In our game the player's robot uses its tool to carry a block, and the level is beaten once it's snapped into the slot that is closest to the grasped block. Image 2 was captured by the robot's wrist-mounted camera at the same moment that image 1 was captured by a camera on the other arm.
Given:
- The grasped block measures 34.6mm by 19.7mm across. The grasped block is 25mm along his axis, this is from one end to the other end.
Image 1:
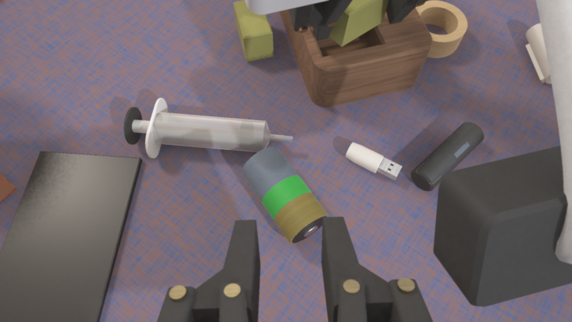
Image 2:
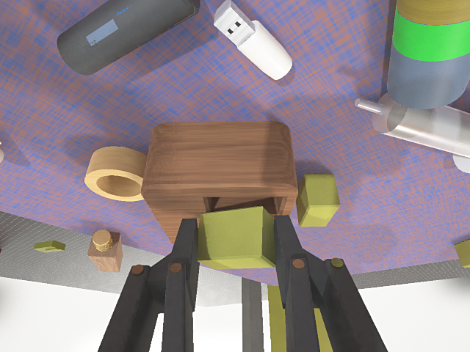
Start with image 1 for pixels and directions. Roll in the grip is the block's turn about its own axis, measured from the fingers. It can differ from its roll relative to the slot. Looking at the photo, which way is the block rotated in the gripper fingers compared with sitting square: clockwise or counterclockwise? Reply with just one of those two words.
counterclockwise
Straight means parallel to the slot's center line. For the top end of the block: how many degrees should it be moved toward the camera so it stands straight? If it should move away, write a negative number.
+3°
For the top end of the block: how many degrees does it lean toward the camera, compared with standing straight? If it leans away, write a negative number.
-3°
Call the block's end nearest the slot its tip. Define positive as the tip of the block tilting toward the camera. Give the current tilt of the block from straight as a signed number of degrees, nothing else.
3
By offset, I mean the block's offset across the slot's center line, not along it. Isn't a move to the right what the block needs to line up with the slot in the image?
No
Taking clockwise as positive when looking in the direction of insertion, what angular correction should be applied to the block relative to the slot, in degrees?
24°
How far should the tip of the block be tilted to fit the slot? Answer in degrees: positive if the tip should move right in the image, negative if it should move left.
+3°
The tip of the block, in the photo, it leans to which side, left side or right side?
left
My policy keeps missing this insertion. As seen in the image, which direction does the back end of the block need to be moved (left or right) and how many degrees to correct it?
Left, 3 degrees
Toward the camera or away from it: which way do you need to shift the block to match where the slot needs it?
Toward
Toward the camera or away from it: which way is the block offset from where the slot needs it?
Away
